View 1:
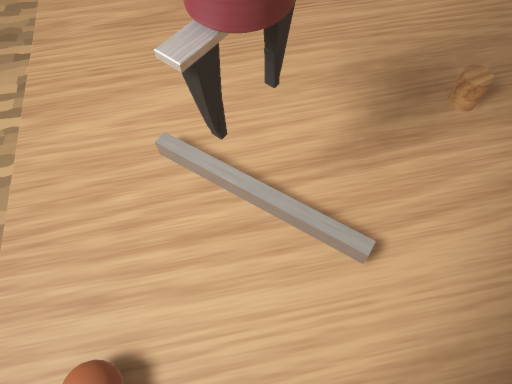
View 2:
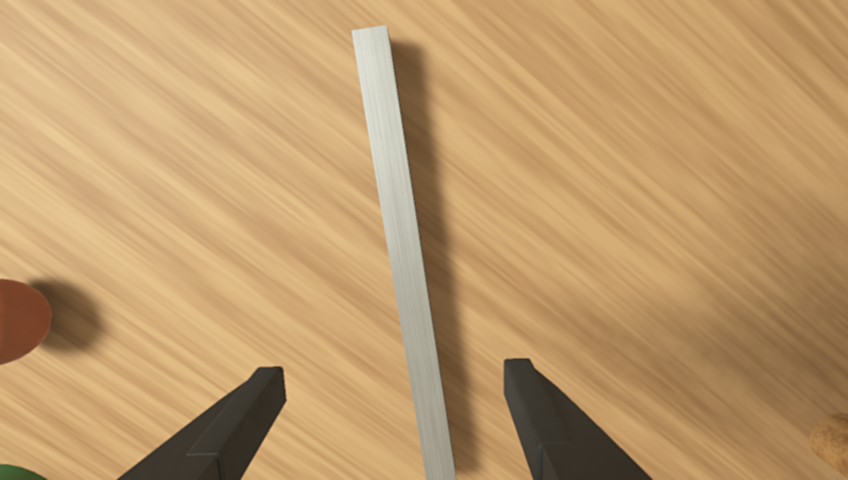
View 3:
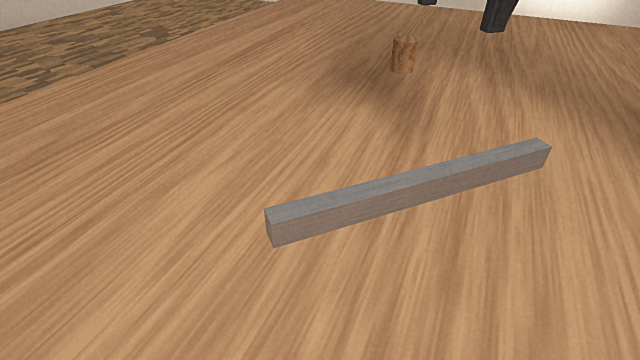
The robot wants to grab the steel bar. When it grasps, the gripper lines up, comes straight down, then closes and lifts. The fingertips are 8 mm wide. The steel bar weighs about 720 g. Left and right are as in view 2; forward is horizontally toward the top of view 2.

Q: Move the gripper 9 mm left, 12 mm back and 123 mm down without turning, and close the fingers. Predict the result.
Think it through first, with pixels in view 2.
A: Open fingertips: [342, 288] and [444, 285]
Their height above the table: 11 mm
Way in: clear.
The fingers overlap it by 11 mm from their tips.
Width at the pads: 17 mm
Once gripped, the pads press on it head-on.
Weight: about 720 g
Center of mass: [410, 276], 5 mm horizontally from the middle of where it's gripped
The pads can hold that.
Answer: It's held firmly, and lifts cleanly.

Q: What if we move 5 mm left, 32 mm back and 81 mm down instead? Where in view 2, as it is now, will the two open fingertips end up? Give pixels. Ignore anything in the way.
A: [335, 358] and [456, 354]

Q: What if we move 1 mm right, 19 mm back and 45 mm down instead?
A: [331, 370] and [482, 365]
